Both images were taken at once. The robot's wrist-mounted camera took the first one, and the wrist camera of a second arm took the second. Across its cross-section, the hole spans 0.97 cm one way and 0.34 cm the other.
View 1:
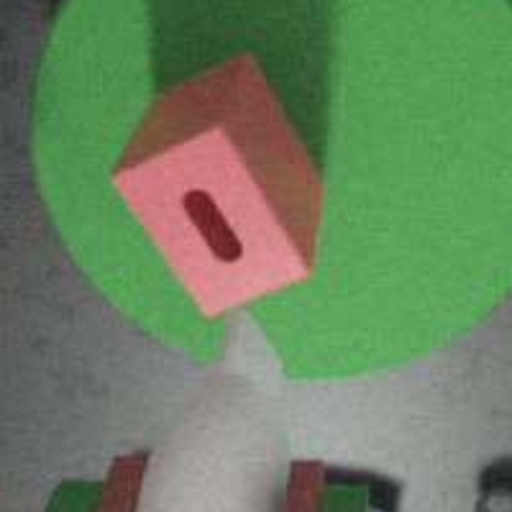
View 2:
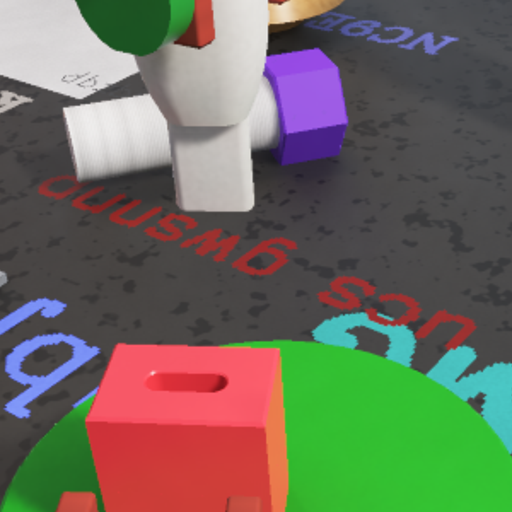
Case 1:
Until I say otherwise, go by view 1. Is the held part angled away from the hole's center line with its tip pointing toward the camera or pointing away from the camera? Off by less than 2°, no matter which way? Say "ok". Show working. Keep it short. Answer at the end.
If it were straight, the held part would be seen about 36° from end-on
It's seen about 36° from end-on
Its rear end leans 36 - 36 = 0°
=> ok
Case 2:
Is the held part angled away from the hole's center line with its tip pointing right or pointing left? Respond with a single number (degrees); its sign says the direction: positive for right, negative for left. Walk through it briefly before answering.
Tip at (256, 341)
20 mm back along its center line: (225, 490)
If it were straight, that would be at (224, 490)
The difference has a component of 0.6 px right
At about 13.0 px/mm, that's 0.6 / 13.0 = 0.0 mm
Its rear end leans asin(0.0 / 20) = 0° that way
=> 0
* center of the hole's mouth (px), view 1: (212, 226)
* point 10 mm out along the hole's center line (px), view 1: (196, 273)
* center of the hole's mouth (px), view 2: (185, 381)
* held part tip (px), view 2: (216, 206)
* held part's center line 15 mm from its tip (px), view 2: (202, 74)
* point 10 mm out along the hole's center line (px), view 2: (175, 311)
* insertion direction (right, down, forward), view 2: [0.03, 0.80, 0.60]
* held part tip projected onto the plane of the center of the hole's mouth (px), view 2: (231, 351)
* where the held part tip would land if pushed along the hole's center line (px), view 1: (277, 238)
